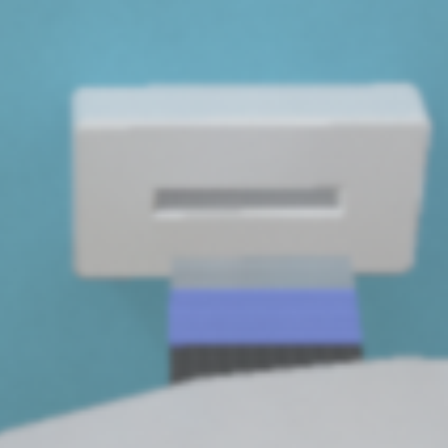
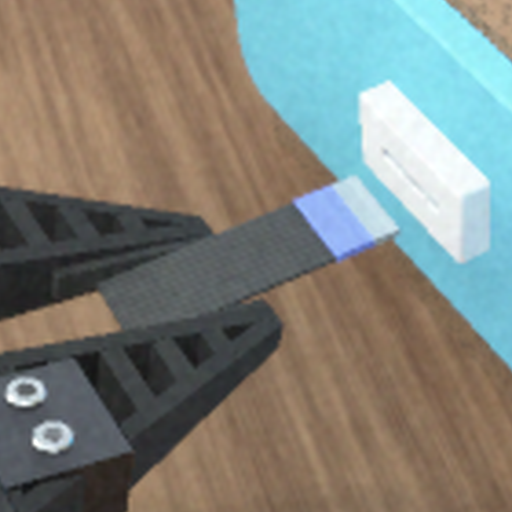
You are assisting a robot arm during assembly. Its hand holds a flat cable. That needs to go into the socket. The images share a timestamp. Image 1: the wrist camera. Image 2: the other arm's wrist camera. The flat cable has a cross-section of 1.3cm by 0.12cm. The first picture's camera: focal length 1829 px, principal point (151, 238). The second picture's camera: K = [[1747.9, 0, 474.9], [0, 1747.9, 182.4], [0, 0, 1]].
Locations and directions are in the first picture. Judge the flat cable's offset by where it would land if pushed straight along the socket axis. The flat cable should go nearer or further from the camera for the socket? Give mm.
Nearer, 1.6 mm.
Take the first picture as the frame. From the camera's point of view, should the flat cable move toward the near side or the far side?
Toward the near side.
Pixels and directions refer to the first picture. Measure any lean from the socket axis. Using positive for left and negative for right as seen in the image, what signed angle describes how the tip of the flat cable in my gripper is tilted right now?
-4°
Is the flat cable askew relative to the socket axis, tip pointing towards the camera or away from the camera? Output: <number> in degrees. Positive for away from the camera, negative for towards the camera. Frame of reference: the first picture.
+1
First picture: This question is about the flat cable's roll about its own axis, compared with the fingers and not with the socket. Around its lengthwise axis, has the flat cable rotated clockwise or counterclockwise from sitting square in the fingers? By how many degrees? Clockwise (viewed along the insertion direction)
0°
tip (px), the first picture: (260, 263)
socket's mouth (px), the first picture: (249, 202)
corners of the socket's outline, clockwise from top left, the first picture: (157, 192), (341, 190), (339, 211), (156, 213)
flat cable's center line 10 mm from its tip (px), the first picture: (265, 348)
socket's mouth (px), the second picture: (408, 179)
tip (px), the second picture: (377, 204)
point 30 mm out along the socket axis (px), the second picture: (224, 269)
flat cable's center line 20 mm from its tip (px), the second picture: (250, 258)
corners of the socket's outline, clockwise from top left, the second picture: (382, 146), (435, 202), (436, 211), (383, 156)
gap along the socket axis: 5.6 mm
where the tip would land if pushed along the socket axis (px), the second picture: (410, 188)
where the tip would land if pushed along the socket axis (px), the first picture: (252, 219)
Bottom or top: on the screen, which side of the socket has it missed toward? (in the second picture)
bottom
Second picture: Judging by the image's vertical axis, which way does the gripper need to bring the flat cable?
Up
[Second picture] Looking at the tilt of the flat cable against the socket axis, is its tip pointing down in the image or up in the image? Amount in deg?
3° down
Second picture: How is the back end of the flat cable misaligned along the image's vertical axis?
Tilted up
